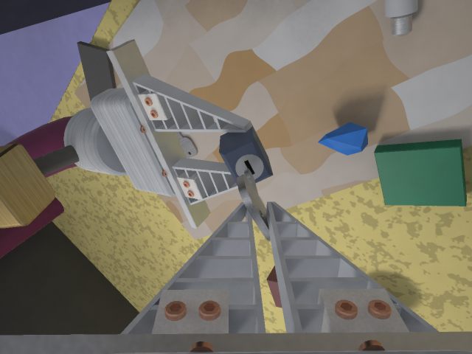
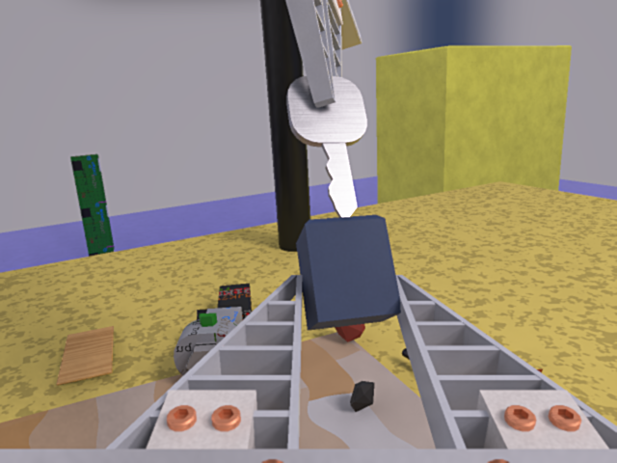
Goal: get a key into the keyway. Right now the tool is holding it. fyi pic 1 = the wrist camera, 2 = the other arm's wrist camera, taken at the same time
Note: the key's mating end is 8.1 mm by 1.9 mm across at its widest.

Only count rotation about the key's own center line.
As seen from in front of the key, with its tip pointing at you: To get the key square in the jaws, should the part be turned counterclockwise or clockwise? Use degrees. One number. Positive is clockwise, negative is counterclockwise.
-30
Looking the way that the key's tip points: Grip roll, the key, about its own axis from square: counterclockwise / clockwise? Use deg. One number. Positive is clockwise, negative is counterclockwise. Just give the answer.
-30
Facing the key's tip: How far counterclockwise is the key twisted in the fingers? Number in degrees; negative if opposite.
-30
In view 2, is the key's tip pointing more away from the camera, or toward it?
Toward
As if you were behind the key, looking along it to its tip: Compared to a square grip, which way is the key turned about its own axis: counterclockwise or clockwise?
Counterclockwise
